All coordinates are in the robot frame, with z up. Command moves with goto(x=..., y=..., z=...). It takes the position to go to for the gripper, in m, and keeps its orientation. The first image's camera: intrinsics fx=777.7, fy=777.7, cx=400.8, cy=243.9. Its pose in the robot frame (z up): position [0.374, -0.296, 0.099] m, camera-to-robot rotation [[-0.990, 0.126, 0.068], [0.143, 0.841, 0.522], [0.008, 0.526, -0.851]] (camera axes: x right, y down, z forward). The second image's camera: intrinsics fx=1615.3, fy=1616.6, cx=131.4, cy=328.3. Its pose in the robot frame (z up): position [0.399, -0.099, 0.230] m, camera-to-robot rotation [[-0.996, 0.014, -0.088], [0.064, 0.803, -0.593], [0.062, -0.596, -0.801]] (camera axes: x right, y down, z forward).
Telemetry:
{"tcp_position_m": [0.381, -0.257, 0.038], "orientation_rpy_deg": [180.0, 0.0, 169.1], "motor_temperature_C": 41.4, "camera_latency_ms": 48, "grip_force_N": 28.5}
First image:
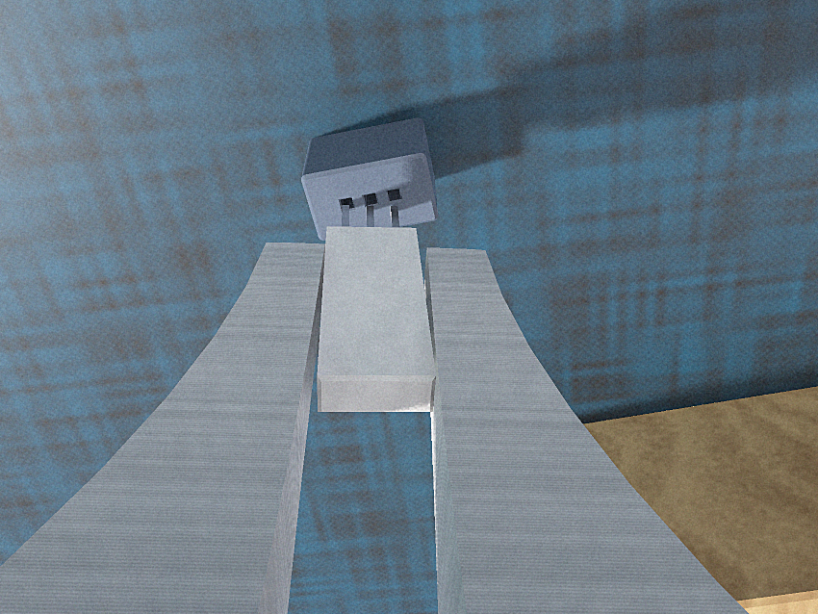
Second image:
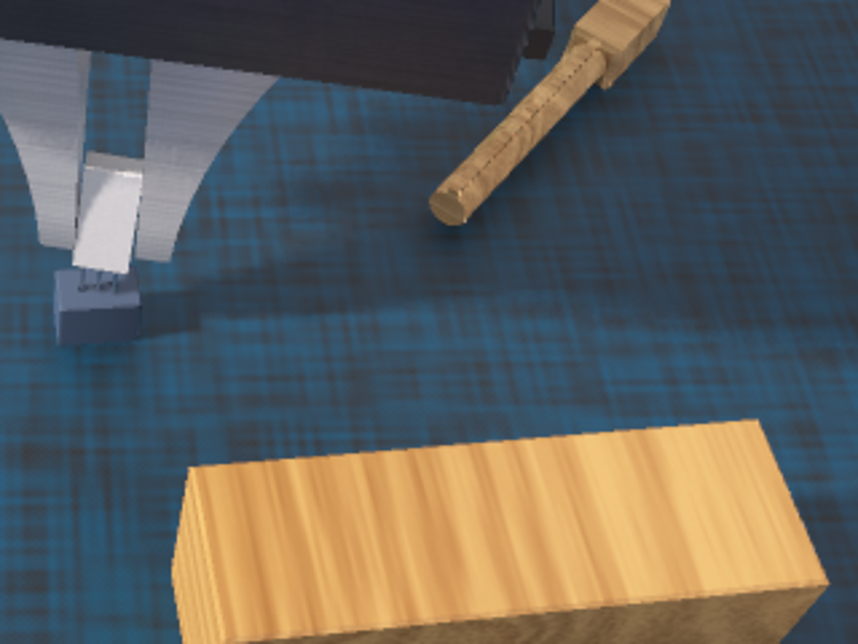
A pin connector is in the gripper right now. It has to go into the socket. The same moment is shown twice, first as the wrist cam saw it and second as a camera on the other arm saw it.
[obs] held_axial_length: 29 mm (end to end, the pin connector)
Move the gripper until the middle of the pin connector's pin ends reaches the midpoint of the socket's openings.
goto(x=0.381, y=-0.258, z=0.038)
